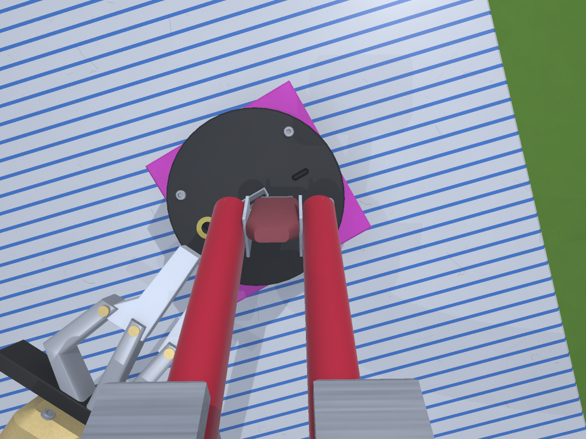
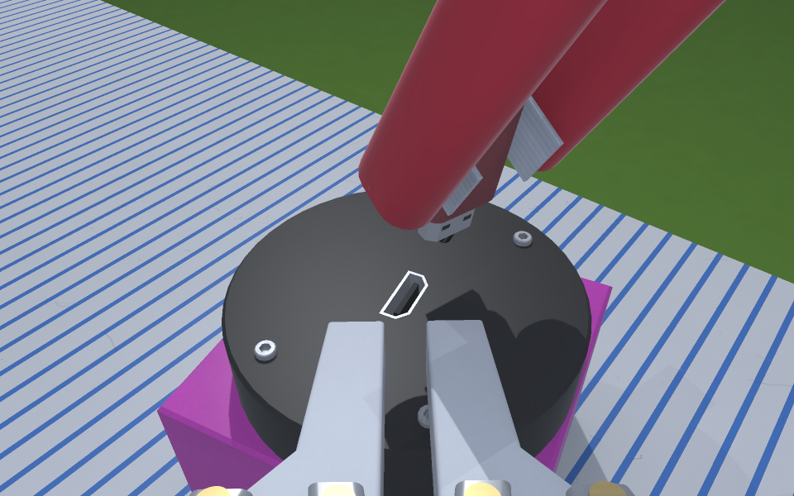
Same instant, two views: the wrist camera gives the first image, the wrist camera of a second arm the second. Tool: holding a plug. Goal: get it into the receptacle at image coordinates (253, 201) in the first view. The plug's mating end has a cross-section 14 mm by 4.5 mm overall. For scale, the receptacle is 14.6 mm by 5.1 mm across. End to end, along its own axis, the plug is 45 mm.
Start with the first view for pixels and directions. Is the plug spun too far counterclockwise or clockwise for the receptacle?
Clockwise

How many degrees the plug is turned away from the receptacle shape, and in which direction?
29° clockwise

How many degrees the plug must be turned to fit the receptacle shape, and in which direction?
29° counterclockwise

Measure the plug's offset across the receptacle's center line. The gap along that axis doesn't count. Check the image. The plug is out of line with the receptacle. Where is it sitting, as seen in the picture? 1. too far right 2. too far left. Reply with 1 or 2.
1

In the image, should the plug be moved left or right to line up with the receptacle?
Left

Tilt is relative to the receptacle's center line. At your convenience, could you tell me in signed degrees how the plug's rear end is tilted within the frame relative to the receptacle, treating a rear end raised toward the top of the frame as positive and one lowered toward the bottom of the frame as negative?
-12°

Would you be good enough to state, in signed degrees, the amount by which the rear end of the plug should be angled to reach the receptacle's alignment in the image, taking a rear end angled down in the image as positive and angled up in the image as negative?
-12°

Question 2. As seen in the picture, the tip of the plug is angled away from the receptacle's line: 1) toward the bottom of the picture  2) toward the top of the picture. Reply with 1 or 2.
2

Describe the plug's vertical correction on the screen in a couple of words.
Move it down

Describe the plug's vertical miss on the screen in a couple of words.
Too far up

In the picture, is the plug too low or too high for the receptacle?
It's too high in the picture.
